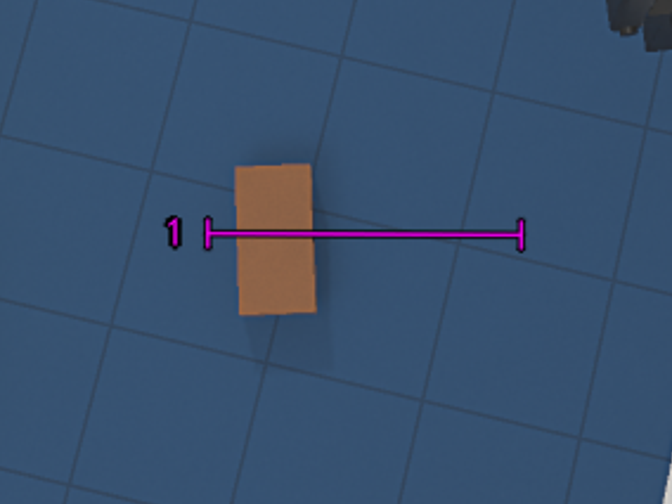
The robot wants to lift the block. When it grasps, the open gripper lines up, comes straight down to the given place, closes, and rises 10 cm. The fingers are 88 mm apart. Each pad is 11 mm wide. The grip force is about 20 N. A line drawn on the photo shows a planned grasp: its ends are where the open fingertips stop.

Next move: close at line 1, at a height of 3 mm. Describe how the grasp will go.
It's held firmly, and lifts cleanly.
